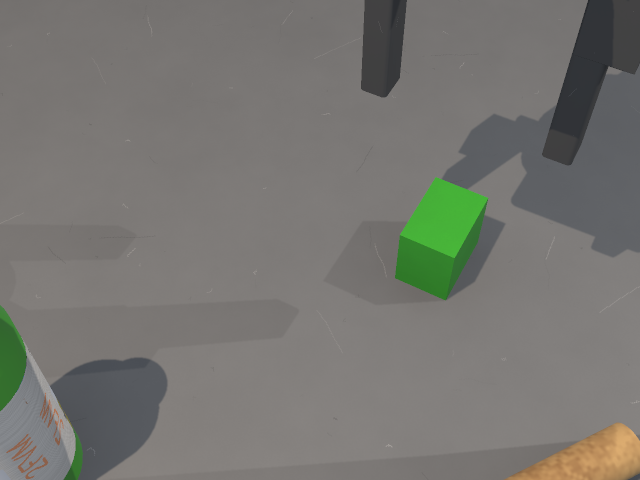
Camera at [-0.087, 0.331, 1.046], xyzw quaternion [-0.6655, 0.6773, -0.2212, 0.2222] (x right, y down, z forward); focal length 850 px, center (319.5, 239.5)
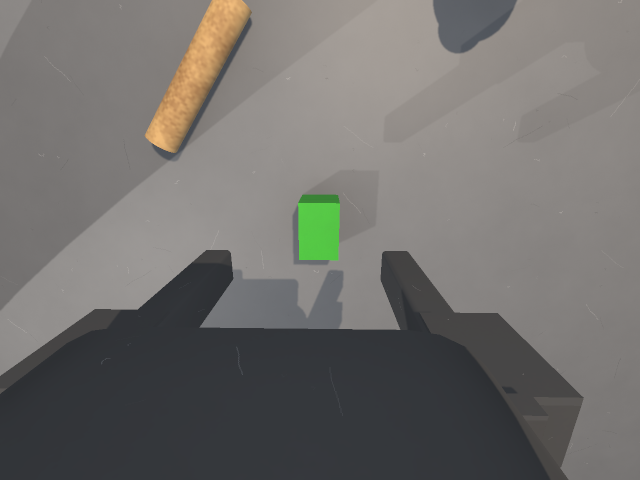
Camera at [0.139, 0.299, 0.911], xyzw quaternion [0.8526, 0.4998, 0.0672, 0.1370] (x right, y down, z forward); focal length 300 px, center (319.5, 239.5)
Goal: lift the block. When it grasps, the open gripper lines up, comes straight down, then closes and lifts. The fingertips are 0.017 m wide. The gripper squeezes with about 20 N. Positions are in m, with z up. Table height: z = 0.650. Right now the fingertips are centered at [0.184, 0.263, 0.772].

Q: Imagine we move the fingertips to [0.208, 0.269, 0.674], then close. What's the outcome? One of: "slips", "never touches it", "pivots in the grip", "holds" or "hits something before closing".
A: holds

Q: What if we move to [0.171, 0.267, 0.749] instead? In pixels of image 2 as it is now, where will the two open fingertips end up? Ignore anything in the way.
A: [238, 227] and [370, 228]

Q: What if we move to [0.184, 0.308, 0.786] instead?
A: [310, 229] and [483, 230]
